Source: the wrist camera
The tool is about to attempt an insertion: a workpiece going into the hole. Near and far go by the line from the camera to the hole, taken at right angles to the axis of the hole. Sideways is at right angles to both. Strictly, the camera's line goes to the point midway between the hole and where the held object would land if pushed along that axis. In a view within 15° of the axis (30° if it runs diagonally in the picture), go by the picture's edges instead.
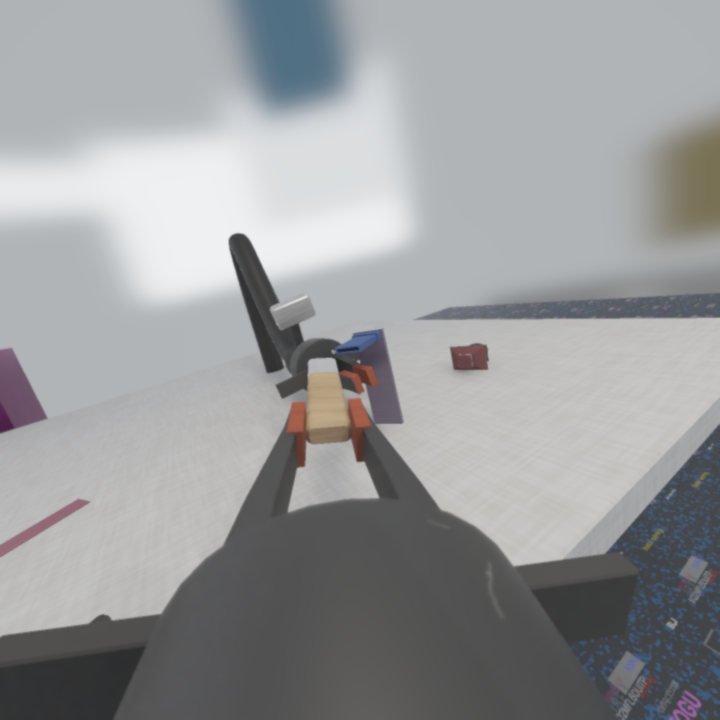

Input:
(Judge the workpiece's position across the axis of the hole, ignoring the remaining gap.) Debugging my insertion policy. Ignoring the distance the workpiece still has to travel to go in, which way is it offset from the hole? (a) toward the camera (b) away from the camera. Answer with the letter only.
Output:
b

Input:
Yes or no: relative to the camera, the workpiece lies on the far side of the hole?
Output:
Yes

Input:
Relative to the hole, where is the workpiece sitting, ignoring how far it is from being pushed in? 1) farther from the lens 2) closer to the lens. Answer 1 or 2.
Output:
1

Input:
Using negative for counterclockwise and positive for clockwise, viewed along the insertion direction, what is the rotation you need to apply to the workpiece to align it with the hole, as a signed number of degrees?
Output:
-13°

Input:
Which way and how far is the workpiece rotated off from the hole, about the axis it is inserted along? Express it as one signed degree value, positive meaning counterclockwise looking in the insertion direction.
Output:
-13°

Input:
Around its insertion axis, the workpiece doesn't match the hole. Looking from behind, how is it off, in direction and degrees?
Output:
Clockwise by 13°

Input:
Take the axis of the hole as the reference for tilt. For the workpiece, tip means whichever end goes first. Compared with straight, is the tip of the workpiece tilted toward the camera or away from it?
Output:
The tip is tilted 33° away from the camera.
